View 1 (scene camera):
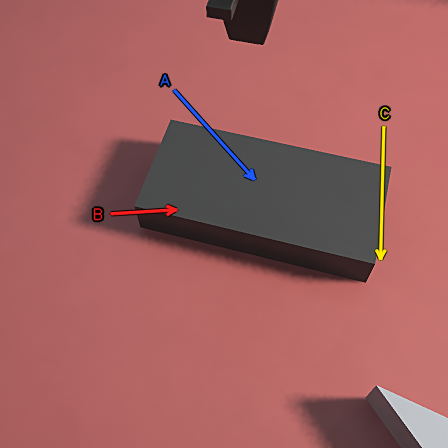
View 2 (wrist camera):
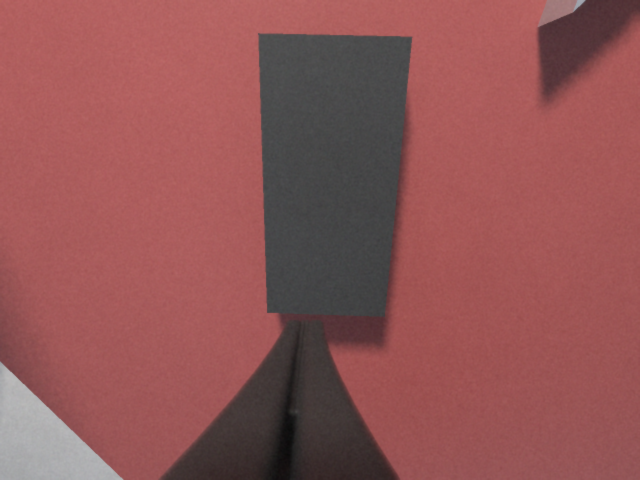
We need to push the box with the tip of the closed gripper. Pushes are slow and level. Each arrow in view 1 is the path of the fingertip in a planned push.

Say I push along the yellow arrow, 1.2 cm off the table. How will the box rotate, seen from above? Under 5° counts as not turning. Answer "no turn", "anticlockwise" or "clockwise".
clockwise

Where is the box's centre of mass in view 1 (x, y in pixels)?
[264, 197]
